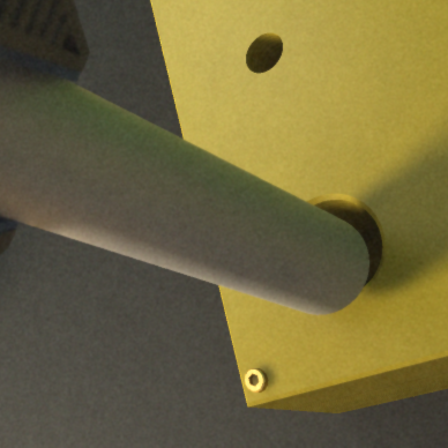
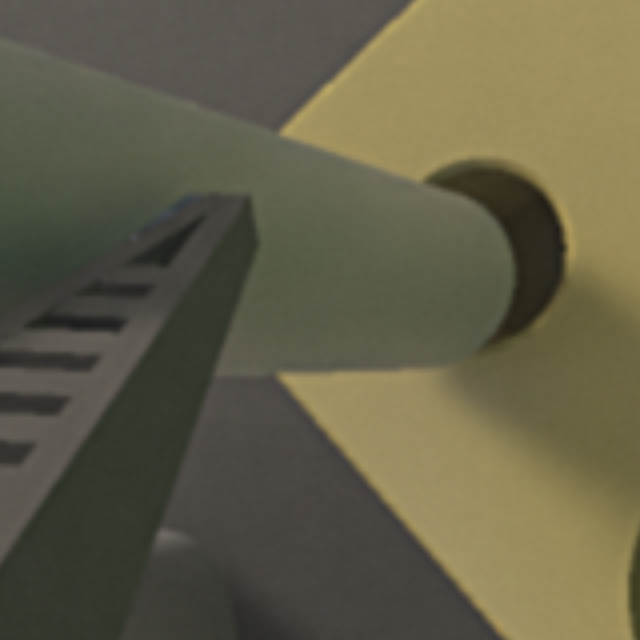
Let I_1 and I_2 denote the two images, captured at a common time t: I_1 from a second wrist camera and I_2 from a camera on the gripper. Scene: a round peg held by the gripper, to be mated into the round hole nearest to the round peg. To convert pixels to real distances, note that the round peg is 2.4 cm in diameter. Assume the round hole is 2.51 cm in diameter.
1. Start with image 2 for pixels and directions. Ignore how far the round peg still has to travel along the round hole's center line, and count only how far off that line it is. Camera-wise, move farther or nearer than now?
Nearer

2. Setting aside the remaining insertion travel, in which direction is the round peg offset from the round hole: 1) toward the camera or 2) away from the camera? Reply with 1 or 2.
2

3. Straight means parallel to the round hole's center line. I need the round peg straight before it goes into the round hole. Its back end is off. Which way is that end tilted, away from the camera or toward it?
Toward the camera.

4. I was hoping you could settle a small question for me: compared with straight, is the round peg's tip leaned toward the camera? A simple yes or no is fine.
No

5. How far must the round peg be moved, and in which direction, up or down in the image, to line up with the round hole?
4.4 mm up

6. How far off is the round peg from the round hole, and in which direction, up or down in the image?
4.4 mm down

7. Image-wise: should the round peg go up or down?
Up
